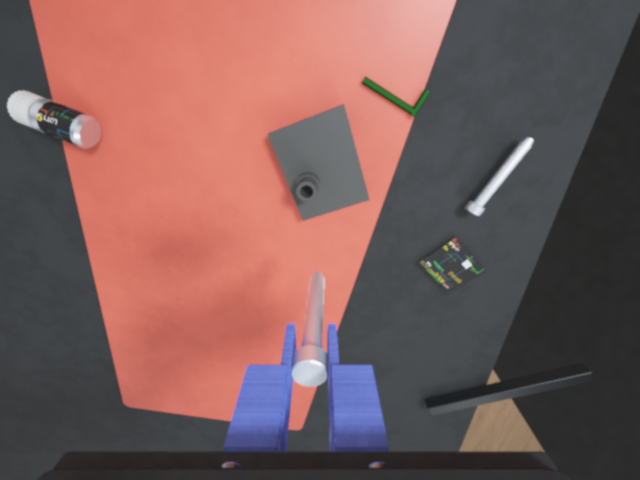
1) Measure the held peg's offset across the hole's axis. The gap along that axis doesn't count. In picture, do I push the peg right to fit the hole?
No
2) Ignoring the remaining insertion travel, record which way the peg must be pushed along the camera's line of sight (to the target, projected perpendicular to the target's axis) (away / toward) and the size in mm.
Toward, 30.0 mm
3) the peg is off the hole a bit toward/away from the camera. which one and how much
away, 30.0 mm
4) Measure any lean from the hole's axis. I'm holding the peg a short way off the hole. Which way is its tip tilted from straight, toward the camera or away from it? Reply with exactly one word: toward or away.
away
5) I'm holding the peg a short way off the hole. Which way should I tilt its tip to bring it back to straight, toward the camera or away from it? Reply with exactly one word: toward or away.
toward
